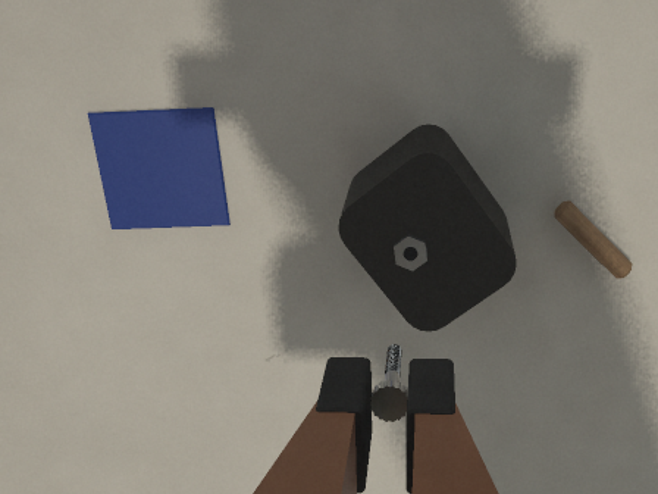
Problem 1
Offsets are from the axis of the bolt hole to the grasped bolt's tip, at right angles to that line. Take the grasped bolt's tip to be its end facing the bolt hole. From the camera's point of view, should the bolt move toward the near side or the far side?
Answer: Toward the far side.
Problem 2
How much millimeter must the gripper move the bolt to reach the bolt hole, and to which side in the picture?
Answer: 1.9 mm to the right
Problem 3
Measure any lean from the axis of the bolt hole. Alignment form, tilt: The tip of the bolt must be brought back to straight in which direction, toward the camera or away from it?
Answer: The tip must be brought back 3.6° toward the camera.
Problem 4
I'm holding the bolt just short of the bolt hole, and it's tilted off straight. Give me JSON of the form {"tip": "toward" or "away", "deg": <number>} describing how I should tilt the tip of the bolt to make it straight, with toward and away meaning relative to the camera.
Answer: {"tip": "toward", "deg": 3.6}
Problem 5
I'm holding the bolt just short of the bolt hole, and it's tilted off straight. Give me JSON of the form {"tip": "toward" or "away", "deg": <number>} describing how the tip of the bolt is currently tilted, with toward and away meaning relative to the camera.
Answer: {"tip": "away", "deg": 3.6}
